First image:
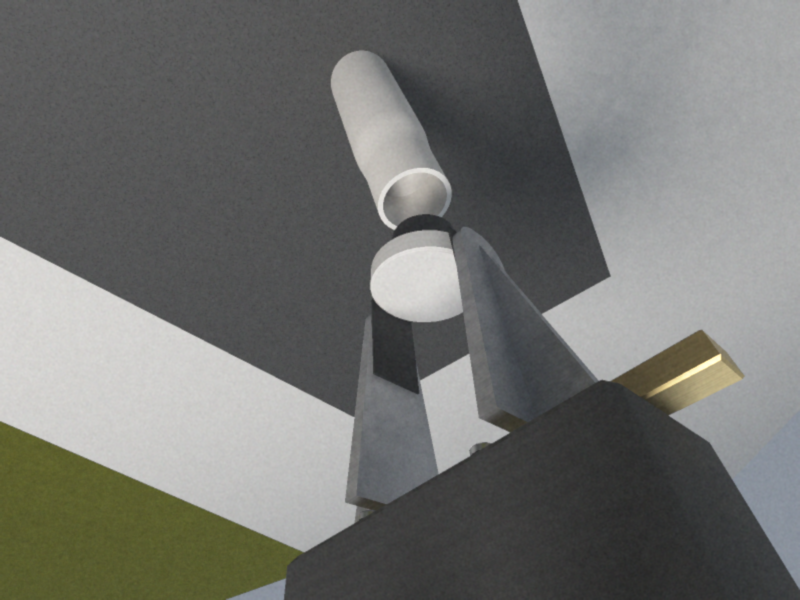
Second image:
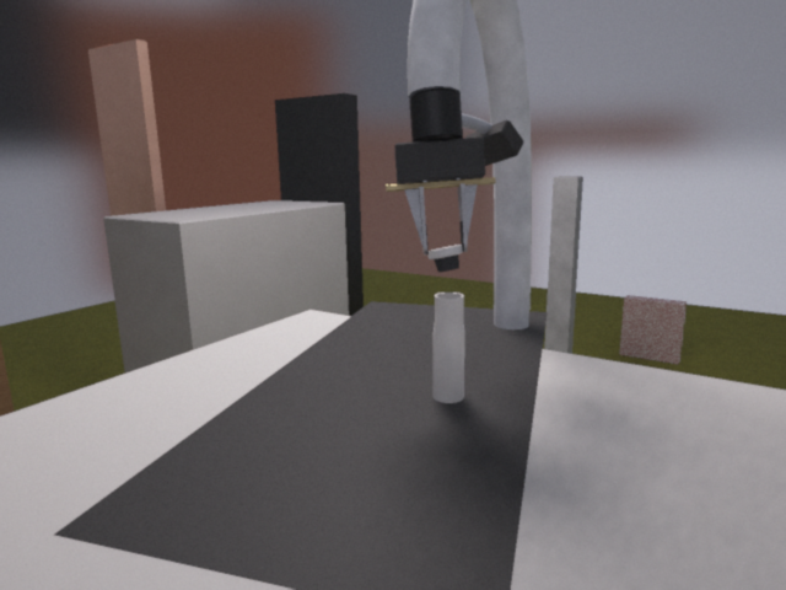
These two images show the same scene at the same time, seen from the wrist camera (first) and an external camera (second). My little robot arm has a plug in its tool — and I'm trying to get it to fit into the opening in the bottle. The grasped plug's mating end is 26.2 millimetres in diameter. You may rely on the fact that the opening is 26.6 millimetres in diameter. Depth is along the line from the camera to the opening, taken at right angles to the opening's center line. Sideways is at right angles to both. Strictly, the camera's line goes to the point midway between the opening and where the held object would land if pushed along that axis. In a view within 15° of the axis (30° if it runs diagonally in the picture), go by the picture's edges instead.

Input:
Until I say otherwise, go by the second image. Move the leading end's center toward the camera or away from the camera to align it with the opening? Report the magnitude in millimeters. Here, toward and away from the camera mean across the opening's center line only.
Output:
Toward, 5 mm
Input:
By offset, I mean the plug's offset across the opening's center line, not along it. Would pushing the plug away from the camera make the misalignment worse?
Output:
Yes
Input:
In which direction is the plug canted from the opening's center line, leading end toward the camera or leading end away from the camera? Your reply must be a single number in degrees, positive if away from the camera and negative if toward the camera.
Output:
-7
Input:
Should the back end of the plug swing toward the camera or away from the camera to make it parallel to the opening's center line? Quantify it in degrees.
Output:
Toward, 7°
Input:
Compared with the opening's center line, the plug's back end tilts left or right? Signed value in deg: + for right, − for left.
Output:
-12
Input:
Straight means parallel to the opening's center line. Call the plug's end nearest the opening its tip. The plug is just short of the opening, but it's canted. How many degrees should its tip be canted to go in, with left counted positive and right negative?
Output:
+12°
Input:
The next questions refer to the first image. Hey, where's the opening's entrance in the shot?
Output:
[415, 201]
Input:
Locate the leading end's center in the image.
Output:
[424, 238]
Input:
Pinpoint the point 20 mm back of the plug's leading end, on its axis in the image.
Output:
[426, 280]
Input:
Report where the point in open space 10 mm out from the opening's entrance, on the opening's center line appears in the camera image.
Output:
[422, 216]
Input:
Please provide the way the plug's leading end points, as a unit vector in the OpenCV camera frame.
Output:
[-0.01, -0.77, 0.64]
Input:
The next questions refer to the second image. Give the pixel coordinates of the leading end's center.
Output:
[448, 270]
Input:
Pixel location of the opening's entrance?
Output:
[449, 295]
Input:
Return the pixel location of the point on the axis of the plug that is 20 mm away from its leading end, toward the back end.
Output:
[445, 251]
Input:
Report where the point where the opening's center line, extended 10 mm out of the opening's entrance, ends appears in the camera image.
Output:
[449, 286]
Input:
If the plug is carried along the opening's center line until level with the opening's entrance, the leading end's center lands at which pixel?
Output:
[448, 294]
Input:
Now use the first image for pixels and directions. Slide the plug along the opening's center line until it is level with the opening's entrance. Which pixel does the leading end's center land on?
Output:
[405, 196]
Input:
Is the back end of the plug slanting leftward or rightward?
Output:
It slants leftward.
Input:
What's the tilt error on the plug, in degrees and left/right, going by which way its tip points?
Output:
14° right
